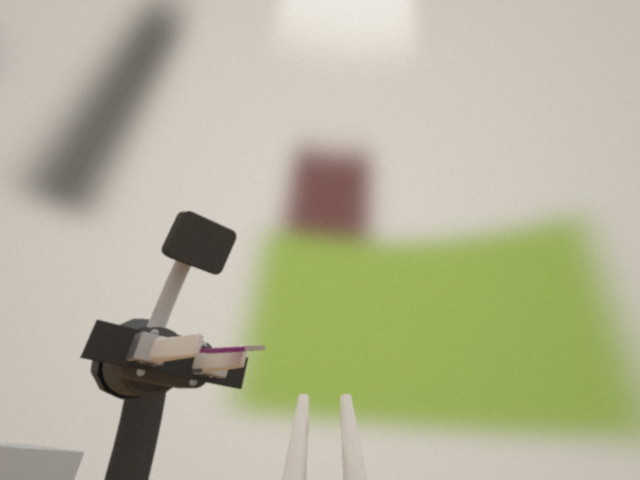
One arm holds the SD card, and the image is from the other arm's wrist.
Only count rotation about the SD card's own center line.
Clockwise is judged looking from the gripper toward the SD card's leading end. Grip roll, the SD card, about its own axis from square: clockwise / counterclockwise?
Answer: Clockwise
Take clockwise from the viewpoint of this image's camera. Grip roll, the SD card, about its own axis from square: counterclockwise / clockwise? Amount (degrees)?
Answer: Counterclockwise, 16 degrees
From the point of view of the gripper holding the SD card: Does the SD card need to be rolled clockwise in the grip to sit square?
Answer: No
